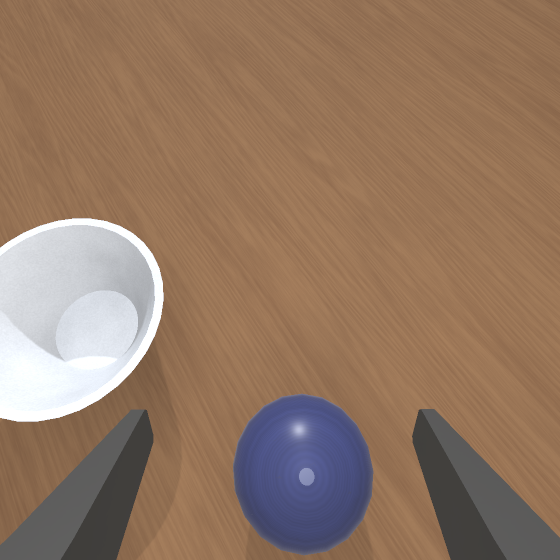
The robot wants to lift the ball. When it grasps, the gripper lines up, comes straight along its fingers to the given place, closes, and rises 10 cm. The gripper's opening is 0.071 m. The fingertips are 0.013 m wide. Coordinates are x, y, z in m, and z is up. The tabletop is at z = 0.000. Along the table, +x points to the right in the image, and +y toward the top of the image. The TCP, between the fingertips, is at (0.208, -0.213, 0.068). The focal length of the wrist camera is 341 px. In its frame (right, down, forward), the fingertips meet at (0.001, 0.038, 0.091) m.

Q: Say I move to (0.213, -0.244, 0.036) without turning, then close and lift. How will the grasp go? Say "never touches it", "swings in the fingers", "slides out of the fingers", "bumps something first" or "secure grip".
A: slides out of the fingers

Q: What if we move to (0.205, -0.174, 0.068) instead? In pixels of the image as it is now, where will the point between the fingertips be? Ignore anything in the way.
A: (275, 288)

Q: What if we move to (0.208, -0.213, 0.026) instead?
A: (282, 423)
